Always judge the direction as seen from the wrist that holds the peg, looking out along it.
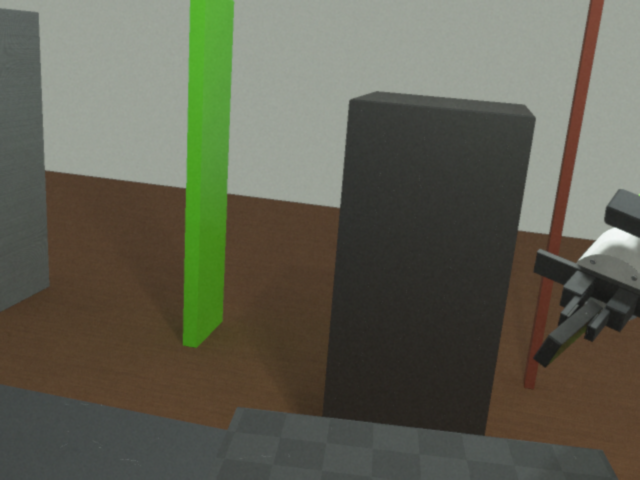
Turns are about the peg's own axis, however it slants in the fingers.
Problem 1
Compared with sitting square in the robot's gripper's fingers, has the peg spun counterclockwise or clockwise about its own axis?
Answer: Counterclockwise

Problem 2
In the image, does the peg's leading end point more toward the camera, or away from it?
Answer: Toward

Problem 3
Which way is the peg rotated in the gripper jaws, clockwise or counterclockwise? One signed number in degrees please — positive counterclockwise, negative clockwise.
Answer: +13
